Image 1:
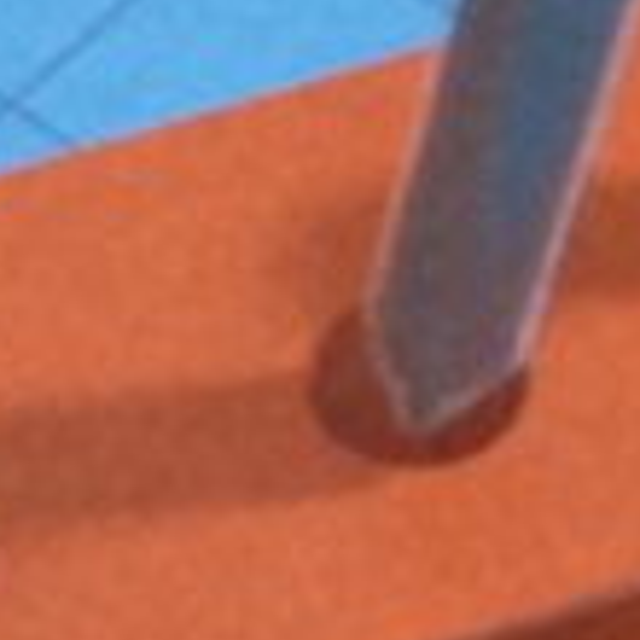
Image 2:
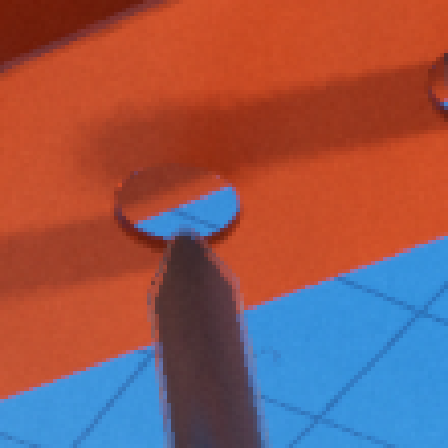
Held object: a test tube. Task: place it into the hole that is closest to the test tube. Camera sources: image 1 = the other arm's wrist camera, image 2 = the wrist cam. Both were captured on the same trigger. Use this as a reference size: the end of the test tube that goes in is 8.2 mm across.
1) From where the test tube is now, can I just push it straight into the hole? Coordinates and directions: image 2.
Not yet. Tilt the test tube's back end 10 degrees to the left and 4 degrees further from the camera, pivoting on its leading end. Move the test tube 2.7 mm nearer to the camera. Then slide it straight in.
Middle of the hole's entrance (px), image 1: [415, 375]
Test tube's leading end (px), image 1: [417, 417]
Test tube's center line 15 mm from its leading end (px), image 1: [474, 228]
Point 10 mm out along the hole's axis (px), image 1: [413, 253]
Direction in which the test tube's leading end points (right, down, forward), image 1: [-0.16, 0.59, 0.79]
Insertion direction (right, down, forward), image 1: [0.03, 0.58, 0.81]
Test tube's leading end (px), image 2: [183, 234]
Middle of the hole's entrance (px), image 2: [177, 210]
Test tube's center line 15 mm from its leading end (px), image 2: [204, 360]
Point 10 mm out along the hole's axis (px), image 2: [168, 296]
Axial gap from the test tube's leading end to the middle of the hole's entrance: 0.3 mm
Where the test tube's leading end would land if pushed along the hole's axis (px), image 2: [184, 231]
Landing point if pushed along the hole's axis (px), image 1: [417, 421]
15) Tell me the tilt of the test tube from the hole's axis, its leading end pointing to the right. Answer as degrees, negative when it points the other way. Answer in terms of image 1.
-11
